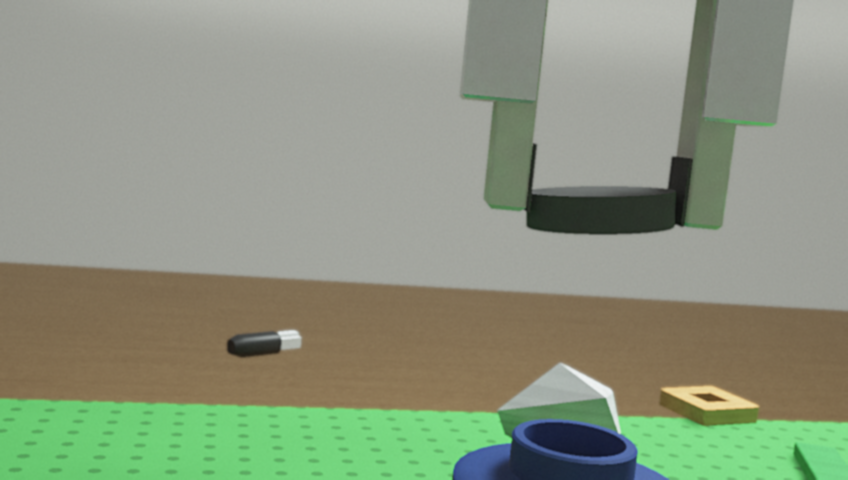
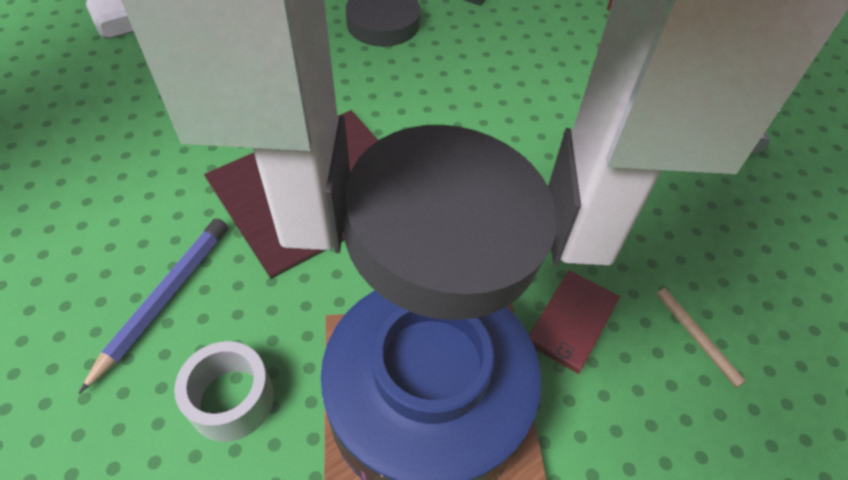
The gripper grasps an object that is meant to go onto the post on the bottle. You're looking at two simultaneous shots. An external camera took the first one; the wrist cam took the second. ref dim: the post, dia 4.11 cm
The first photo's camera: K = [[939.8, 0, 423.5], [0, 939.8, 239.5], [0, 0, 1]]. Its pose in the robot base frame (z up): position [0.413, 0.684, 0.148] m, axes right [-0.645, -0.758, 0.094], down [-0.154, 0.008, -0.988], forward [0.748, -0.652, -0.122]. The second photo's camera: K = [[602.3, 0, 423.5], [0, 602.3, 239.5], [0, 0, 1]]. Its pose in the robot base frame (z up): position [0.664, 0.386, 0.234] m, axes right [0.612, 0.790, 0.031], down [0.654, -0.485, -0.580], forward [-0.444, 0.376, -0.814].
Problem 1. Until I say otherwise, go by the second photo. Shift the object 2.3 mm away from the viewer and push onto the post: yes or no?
No. Tilt the object's top 6 degrees to the left, pivoting on its lower end. Then make that move, and slide it straight on.
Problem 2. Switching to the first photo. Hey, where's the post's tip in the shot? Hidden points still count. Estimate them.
[574, 438]
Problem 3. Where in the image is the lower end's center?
[599, 226]
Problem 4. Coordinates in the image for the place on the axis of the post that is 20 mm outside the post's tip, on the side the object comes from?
[581, 379]
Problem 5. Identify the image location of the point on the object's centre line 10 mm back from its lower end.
[599, 195]
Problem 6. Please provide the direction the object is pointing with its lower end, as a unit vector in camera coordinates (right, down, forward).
[0.02, 0.99, 0.12]
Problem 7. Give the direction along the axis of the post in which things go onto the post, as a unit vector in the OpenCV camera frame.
[-0.09, 0.99, 0.12]
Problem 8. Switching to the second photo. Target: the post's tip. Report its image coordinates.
[433, 351]
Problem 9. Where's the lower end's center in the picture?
[444, 231]
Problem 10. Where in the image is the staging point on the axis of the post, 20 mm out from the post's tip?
[435, 322]
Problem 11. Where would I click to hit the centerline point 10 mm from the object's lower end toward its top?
[451, 204]
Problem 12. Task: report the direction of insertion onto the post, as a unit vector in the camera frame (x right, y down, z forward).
[-0.03, 0.58, 0.81]
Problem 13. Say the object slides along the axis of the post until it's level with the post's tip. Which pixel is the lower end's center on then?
[431, 357]
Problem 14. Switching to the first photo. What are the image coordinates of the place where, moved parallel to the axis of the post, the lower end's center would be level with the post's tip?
[574, 436]
